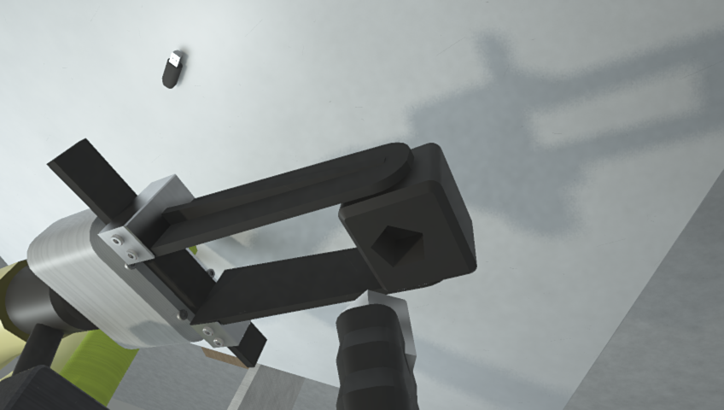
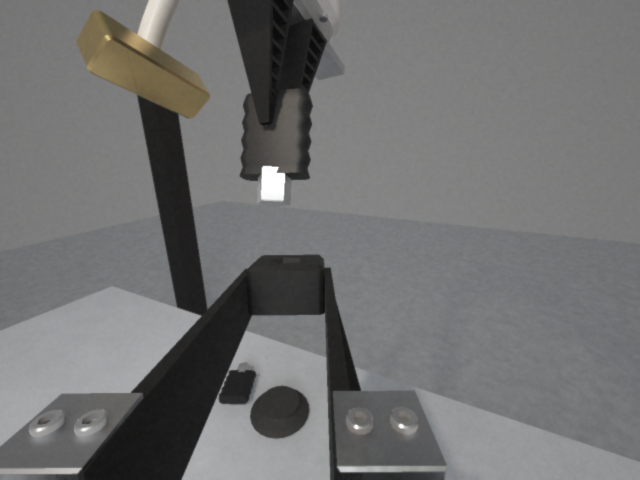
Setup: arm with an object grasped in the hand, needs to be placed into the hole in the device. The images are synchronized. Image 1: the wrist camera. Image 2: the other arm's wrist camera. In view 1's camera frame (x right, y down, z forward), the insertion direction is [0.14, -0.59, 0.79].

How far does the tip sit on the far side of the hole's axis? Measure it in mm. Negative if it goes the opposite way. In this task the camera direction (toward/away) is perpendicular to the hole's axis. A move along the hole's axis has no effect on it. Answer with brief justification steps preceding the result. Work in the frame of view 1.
View 1: tip at (374, 312), hole at (399, 247)
View 2: tip at (273, 203), hole at (286, 260)
Let g be the gap along the axis, d the offset away from view 1's camera, and s the offset to the right in view 1
s ≈ -4.7 mm
In view 1 it looks 17.3 mm out along the axis: 0.67 g + 0.75 d + 0.02 s = 17.3
In view 2 it looks 28.9 mm out along the axis: 0.98 g - 0.11 d + 0.15 s = 28.9
Solving: g = 29.8 mm, d = -3.4 mm
So: -3.4

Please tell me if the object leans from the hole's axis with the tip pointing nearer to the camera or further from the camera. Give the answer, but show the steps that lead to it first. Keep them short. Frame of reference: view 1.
Tip at (374, 312)
20 mm back along its center line: (382, 384)
If it were straight, that would be at (364, 385)
The difference has a component of 2.3 px nearer to the camera
At about 2.55 px/mm, that's 2.3 / 2.55 = 0.9 mm
Its tail end leans asin(0.9 / 20) = 3° that way, so its tip points further from the camera
So: Further

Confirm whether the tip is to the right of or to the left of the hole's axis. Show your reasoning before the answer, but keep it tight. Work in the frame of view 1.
Tip at (374, 312), hole at (399, 247)
Gap along the axis ≈ 29.8 mm
Pushed straight in, it lands at (385, 237)
Its miss has a component of 15.1 px to the left
Scale that way ≈ 3.23 px/mm
Offset = 15.1 / 3.23 = 4.7 mm
So: Left

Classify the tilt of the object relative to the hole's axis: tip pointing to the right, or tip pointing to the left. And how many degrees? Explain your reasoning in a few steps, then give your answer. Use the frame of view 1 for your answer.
Tip at (374, 312)
20 mm back along its center line: (382, 384)
If it were straight, that would be at (364, 385)
The difference has a component of 17.1 px to the right
At about 4.63 px/mm, that's 17.1 / 4.63 = 3.7 mm
Its tail end leans asin(3.7 / 20) = 11° that way, so its tip points to the left
So: 11 degrees left

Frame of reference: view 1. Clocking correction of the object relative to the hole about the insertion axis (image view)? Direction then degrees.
CCW 13 deg

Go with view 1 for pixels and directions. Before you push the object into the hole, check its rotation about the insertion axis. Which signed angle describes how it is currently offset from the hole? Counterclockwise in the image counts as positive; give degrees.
-13°
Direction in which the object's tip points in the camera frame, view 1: [-0.05, -0.57, 0.82]
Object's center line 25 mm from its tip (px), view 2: (275, 155)
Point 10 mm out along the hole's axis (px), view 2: (285, 241)
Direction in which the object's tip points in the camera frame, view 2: [-0.04, 1.00, -0.04]
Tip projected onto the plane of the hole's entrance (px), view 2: (275, 261)

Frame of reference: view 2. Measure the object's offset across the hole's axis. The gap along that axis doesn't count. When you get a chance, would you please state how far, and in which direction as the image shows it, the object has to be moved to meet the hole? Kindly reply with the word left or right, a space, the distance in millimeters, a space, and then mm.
right 5.5 mm
